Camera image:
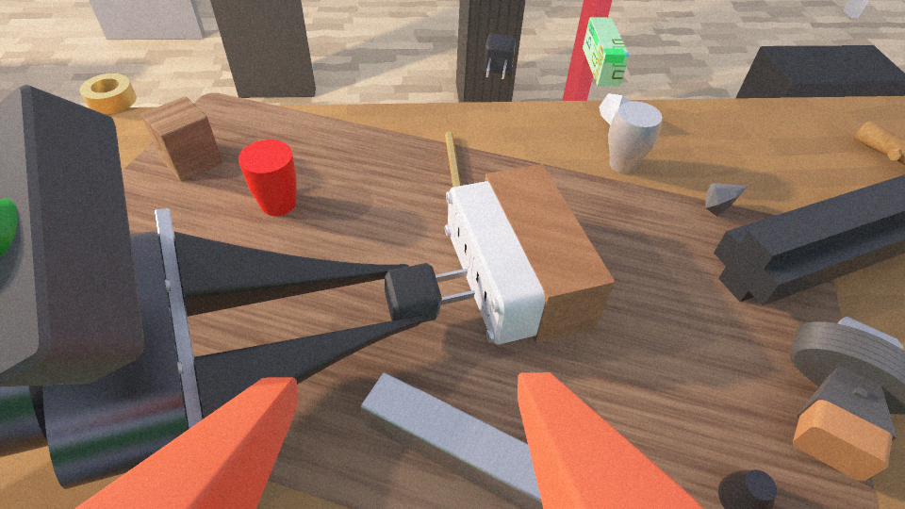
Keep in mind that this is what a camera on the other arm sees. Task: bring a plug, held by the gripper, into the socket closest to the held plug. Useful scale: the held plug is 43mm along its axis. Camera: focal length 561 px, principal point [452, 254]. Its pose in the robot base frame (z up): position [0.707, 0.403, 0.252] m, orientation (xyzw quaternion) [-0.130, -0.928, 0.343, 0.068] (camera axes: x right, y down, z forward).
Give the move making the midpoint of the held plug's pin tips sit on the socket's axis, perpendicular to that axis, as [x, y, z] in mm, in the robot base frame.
[0.0, 1.4, -3.1]
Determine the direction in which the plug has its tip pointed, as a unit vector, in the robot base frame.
[-1.00, 0.00, 0.00]
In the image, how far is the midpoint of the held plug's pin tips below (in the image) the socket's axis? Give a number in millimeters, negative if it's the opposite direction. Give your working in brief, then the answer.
Tip at [470, 283], socket at [481, 286]
Gap along the axis ≈ 5.4 mm
Pushed straight in, it lands at [480, 280]
Its miss has a component of 5.7 px toward the top of the picture
Scale that way ≈ 1.94 px/mm
Offset = 5.7 / 1.94 = 2.9 mm
Final answer: -2.9
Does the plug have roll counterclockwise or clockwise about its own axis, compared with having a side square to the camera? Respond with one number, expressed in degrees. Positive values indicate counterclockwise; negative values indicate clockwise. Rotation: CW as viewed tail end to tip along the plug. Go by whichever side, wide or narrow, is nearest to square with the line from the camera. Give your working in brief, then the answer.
Across its tip, its midline runs from [467, 271] to [475, 295]
Square to the camera, that would run from [468, 269] to [473, 296]
So it's rolled about 24° counterclockwise
Final answer: 24
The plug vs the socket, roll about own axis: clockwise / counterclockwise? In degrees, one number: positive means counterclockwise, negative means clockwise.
-12
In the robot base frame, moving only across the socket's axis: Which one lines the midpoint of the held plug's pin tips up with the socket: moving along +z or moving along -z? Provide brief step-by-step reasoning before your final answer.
Move toward the bottom of the picture ≈ 2.9 mm, along [0.00, 0.81, -0.58]
Move to the far side ≈ 1.7 mm, along [0.00, -0.58, -0.81]
z: 2.9 × -0.58 + 1.7 × -0.81 = -3.1 mm
Final answer: -z
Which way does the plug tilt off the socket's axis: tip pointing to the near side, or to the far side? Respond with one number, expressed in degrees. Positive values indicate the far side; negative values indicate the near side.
0
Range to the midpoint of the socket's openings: 29.1 cm
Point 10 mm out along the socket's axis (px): [462, 290]
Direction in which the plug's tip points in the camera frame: [0.96, -0.20, 0.22]
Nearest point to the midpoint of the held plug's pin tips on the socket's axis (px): [471, 288]
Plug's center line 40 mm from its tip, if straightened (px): [394, 299]
